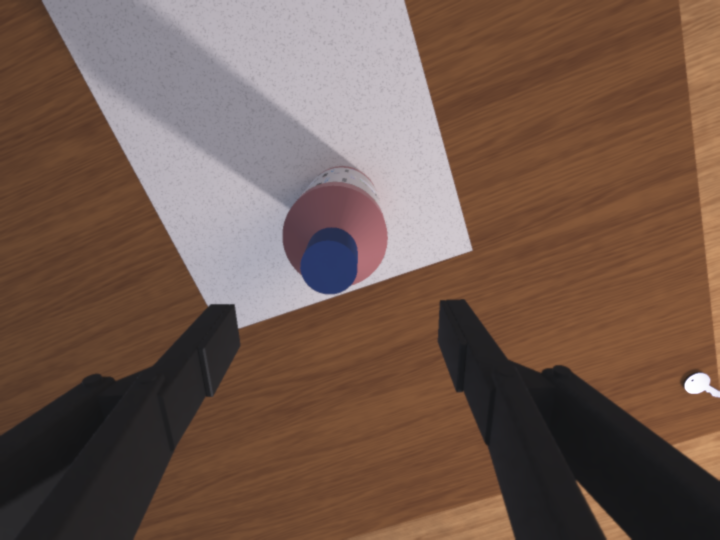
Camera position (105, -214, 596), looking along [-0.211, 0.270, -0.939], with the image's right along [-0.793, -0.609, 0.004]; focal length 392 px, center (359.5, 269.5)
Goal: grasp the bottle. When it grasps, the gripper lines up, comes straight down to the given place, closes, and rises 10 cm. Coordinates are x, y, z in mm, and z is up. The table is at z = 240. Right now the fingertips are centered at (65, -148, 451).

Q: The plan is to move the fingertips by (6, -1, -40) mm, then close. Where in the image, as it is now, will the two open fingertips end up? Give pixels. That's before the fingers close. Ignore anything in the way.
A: (253, 279) and (416, 276)

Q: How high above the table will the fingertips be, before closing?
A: 170 mm

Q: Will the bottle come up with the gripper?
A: Yes.
